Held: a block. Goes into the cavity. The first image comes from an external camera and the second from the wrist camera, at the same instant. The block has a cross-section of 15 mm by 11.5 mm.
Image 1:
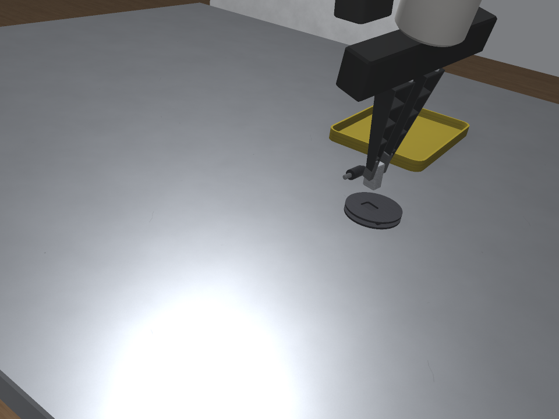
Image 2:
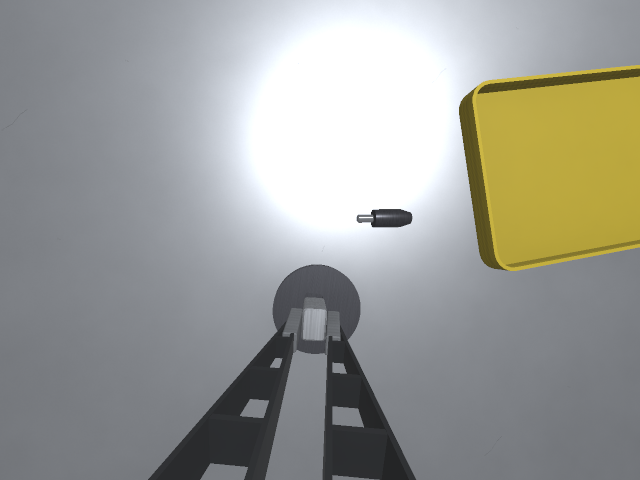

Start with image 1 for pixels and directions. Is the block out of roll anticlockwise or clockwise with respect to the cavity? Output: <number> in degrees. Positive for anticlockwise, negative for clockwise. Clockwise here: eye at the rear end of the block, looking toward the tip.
4
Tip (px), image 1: [371, 185]
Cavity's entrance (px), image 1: [369, 206]
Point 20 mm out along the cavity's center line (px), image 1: [373, 188]
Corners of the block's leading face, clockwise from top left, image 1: [363, 184], [369, 181], [380, 187], [373, 190]
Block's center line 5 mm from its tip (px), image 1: [372, 181]
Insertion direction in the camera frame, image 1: [-0.12, 0.85, 0.51]
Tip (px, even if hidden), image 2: [313, 310]
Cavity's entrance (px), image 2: [312, 305]
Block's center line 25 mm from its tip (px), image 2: [314, 324]
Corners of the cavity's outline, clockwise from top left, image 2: [304, 292], [323, 294], [320, 318], [301, 316]
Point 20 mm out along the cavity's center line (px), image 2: [315, 313]
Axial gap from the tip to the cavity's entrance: 22.4 mm
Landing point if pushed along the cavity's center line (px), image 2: [310, 301]
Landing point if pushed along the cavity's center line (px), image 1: [366, 205]

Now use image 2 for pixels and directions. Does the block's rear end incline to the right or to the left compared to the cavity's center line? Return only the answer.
Left

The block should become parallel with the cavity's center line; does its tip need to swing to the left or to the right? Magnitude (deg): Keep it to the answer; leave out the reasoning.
Left, 4°
